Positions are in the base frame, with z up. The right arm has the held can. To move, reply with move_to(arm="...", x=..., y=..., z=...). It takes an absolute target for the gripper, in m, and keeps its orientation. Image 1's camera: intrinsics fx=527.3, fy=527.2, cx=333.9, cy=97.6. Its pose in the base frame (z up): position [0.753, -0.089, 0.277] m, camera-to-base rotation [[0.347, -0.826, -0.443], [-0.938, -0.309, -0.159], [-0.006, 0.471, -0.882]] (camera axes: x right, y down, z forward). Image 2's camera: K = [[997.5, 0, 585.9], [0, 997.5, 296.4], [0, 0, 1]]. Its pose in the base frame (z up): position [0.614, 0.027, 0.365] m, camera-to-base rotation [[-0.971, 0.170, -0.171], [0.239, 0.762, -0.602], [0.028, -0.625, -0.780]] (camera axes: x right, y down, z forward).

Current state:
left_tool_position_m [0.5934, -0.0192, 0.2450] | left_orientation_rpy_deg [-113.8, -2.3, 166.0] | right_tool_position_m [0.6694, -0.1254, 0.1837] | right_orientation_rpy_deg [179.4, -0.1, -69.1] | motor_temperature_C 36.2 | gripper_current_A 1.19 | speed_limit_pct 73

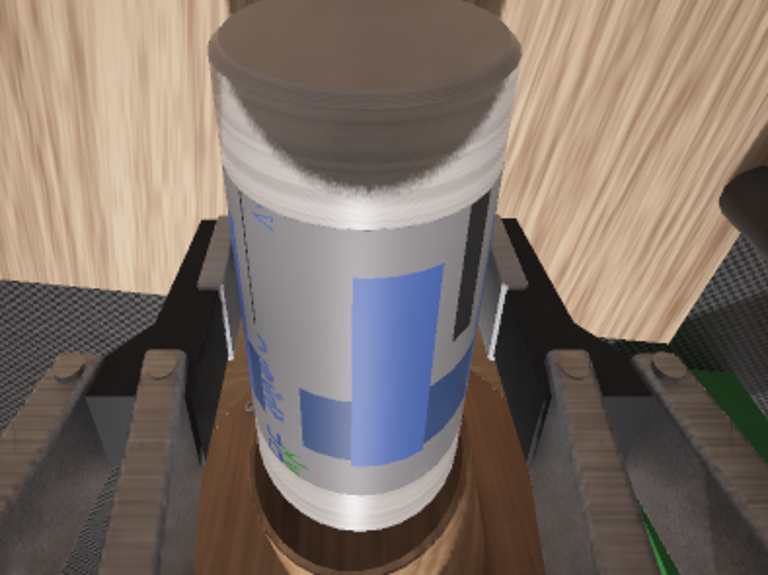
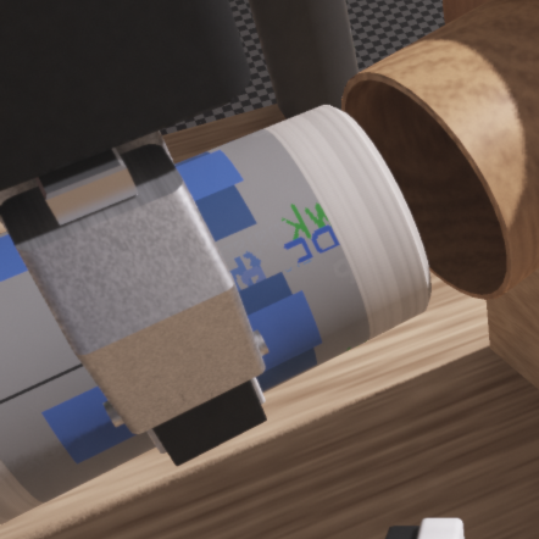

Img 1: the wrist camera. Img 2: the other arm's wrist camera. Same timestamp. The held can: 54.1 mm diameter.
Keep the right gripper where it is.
move_to(arm="right", x=0.6694, y=-0.1254, z=0.1837)

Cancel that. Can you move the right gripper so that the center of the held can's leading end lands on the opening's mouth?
move_to(arm="right", x=0.6584, y=-0.1295, z=0.1828)
